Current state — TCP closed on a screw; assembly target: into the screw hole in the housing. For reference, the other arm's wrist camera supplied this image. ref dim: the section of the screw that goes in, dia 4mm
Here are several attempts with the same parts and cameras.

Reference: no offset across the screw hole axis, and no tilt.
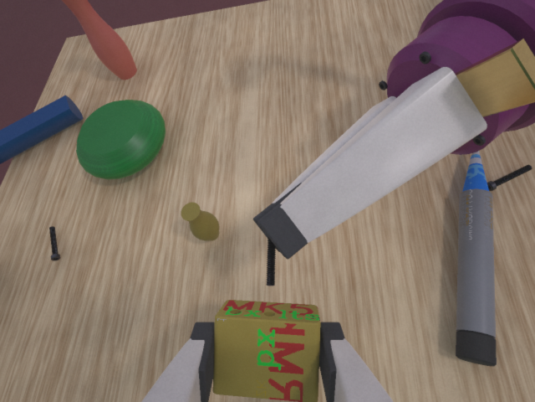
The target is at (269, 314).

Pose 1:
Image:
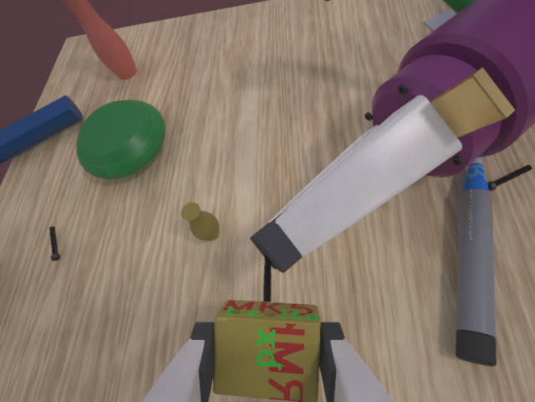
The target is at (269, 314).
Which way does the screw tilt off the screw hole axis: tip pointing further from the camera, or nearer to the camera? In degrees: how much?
Nearer, 7.8°

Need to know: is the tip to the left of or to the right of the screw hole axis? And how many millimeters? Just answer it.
Left, 1.3 mm

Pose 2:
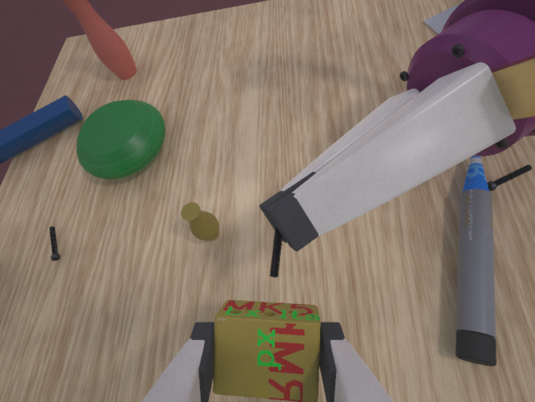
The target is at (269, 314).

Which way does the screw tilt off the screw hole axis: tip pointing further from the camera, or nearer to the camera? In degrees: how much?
Further, 2.8°

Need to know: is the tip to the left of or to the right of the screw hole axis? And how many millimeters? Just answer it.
Right, 1.4 mm

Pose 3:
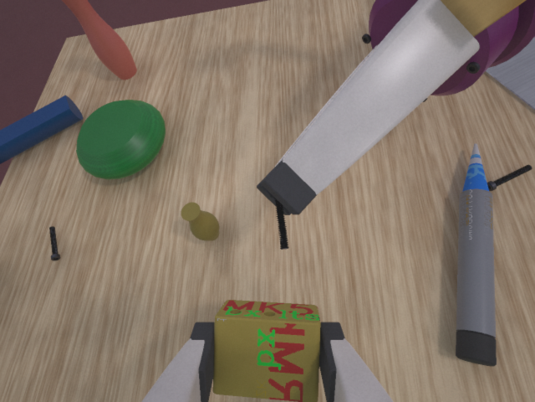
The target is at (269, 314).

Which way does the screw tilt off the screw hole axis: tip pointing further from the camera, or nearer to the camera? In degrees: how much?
Nearer, 2.4°

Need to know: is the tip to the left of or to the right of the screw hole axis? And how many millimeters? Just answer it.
Right, 5.7 mm

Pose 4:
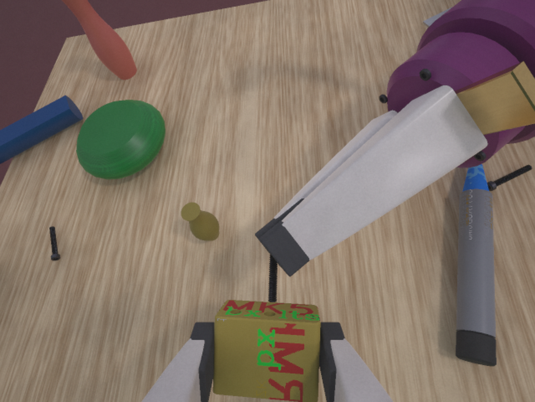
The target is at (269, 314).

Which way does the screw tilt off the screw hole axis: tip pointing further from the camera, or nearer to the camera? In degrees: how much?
0.0°

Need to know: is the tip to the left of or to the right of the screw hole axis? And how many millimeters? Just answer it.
Right, 1.1 mm

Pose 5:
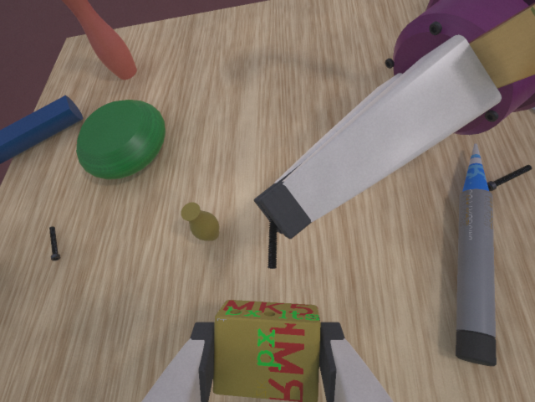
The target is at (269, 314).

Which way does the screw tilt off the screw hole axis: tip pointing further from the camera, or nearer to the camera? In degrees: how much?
Nearer, 0.3°

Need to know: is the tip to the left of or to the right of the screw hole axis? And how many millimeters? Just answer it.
Right, 0.5 mm

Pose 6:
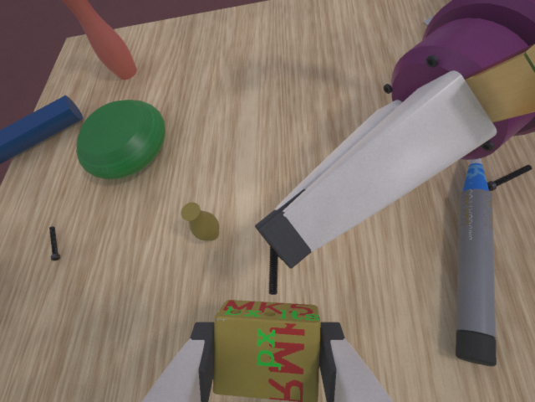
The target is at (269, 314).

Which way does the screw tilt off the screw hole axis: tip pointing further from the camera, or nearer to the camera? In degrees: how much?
Further, 2.5°

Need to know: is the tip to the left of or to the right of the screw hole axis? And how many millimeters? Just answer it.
Right, 1.2 mm
